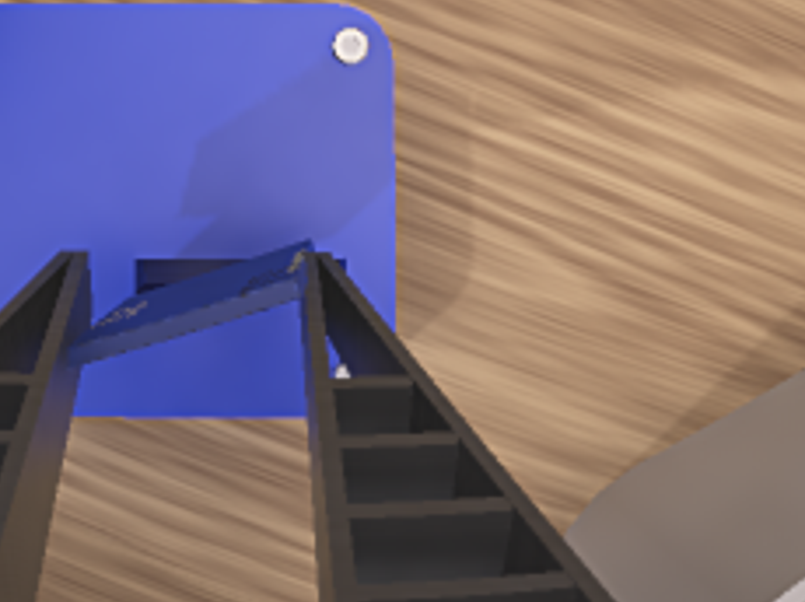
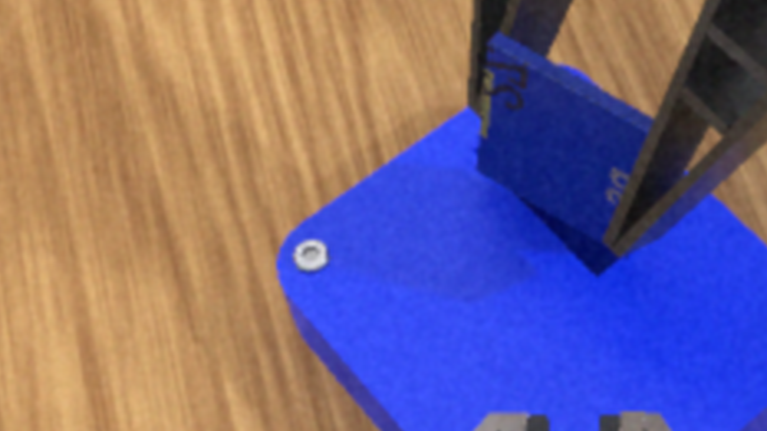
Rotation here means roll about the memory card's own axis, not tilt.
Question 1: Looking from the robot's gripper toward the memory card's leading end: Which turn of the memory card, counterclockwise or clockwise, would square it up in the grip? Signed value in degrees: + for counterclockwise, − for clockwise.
-19
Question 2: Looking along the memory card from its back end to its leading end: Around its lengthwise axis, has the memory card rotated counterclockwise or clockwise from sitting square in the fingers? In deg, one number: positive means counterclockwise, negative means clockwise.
19
